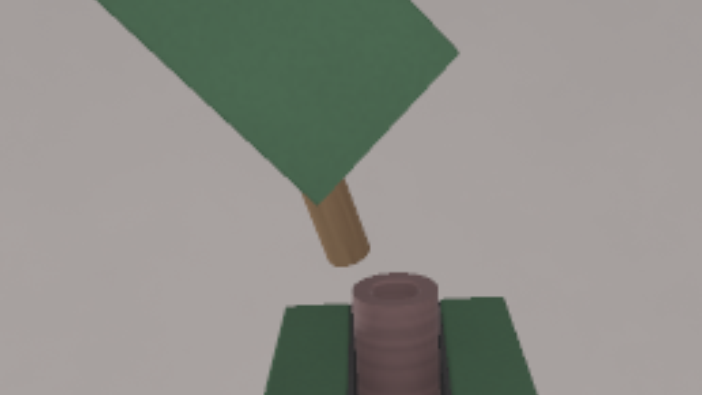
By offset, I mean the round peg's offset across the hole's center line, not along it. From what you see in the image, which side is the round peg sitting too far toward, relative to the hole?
The left

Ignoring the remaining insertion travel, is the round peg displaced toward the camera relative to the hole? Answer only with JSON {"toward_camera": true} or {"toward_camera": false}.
{"toward_camera": false}

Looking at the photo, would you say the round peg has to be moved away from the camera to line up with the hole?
No

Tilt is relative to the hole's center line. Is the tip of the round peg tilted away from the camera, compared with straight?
Yes

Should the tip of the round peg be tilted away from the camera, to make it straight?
No

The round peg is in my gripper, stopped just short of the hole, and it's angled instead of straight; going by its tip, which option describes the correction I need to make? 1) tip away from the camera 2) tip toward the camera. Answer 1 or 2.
2

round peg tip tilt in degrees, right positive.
14

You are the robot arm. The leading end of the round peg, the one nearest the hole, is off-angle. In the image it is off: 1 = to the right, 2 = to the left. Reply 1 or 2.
1
